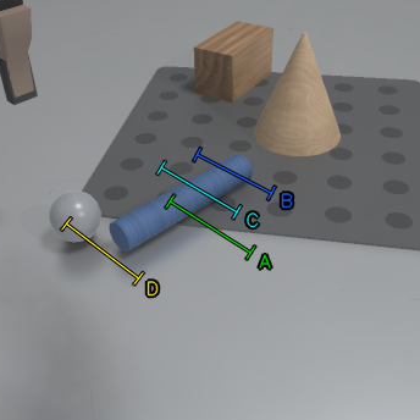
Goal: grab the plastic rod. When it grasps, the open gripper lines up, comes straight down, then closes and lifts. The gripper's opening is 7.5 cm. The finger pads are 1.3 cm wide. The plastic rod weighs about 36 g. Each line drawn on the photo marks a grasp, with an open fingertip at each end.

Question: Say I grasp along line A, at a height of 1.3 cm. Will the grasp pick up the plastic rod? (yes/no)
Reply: no
